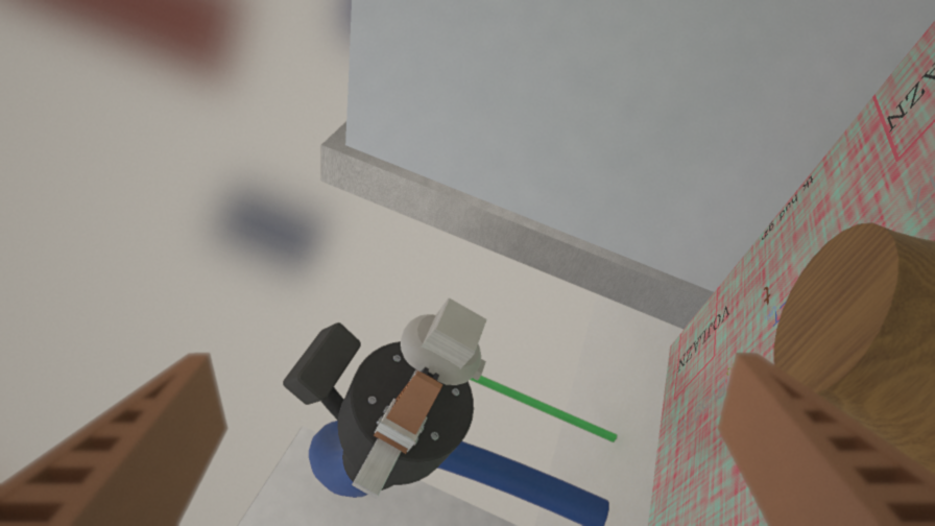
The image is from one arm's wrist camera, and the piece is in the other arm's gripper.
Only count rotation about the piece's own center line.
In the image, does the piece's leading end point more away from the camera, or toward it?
Toward

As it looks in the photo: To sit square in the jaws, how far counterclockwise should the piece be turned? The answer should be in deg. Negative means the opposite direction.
-4
